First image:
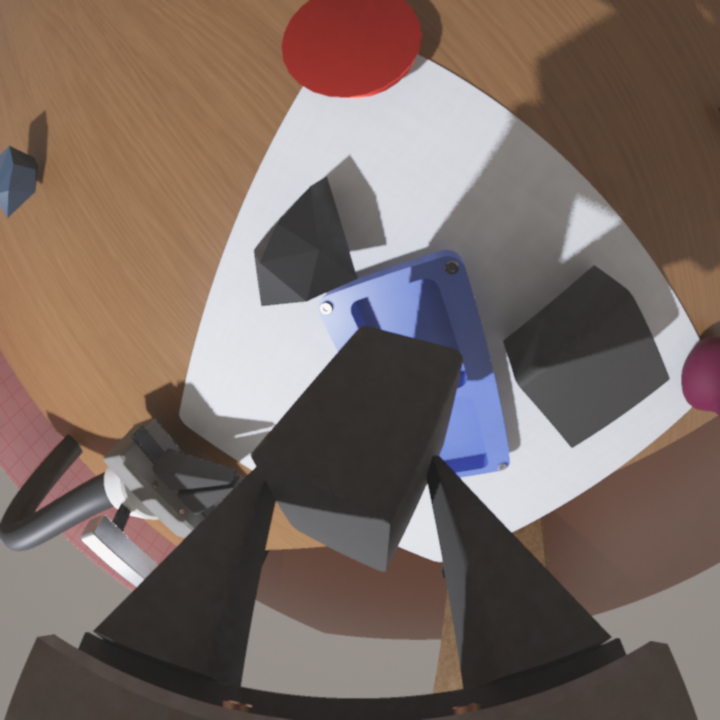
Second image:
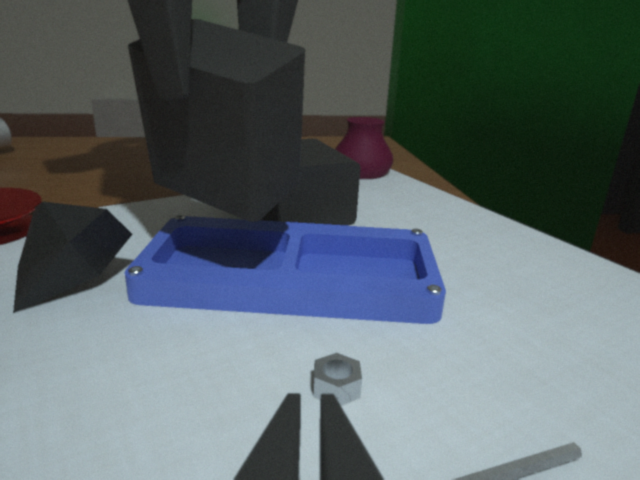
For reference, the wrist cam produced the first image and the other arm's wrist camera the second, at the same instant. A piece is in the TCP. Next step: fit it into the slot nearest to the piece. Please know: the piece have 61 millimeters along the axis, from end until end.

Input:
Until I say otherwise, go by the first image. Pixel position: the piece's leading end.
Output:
(404, 393)
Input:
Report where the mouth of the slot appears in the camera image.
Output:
(411, 346)
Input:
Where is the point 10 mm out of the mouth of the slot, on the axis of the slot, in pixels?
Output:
(409, 356)
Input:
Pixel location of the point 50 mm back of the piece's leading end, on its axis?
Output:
(344, 497)
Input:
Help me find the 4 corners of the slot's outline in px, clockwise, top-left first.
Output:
(346, 303), (434, 275), (469, 385), (391, 402)
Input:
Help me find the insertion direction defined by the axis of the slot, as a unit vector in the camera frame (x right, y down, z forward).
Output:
[0.22, -0.52, 0.83]
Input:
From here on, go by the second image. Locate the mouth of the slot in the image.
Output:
(224, 246)
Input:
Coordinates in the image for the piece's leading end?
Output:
(227, 179)
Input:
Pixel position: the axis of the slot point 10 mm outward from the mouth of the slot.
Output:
(224, 227)
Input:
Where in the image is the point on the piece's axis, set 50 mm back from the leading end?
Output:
(220, 75)
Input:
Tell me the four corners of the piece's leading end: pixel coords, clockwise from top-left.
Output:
(149, 181), (204, 142), (303, 177), (255, 224)
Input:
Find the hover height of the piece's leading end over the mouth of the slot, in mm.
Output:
34.4 mm
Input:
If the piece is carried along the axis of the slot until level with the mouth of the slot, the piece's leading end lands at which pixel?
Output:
(230, 246)
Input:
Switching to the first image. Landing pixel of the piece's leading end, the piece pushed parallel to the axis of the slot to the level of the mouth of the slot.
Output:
(412, 351)
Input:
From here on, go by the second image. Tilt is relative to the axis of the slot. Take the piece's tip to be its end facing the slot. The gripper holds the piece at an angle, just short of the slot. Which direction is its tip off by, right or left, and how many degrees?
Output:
Right, 2 degrees
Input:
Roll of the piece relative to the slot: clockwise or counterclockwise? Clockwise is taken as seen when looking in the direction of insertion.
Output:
Clockwise
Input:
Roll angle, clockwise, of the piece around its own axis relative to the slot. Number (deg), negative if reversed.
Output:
24
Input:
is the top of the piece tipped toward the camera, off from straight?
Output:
yes
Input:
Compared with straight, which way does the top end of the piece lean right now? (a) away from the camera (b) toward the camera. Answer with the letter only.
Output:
b
